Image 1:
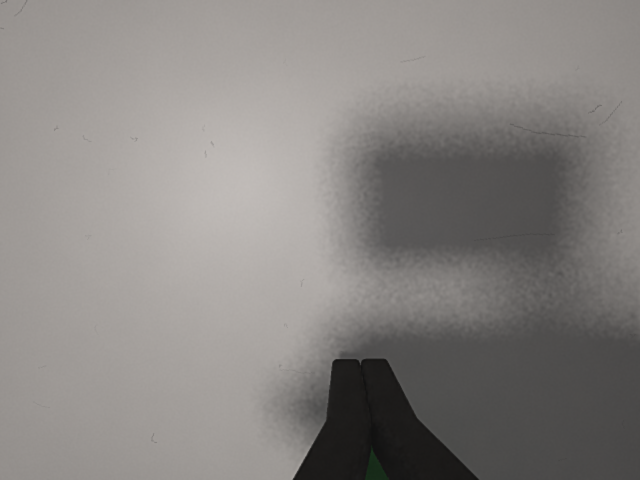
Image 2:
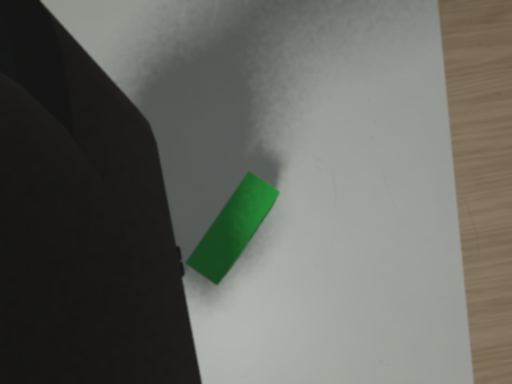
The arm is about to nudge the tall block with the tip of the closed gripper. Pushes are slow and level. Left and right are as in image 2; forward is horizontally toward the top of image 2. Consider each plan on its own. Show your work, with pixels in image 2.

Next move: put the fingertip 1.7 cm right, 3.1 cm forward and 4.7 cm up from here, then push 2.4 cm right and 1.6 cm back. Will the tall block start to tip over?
Center of mass: (238, 229)
Path: (190, 197) to (245, 234)
The push is 5.3 cm up, and the edge of the base is 0.7 cm past the center of mass.
Tipping takes table friction over about 0.1, and most tables have more.
Answer: Yes.

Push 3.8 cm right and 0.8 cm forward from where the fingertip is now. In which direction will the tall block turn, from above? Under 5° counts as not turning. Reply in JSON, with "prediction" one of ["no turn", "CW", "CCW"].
Center of mass: (238, 229)
Path: (173, 262) to (242, 247)
Looking along the push, its line passes 0.9 cm right of the center of mass.
Pushing on the right turns it counterclockwise.
Answer: {"prediction": "CCW"}
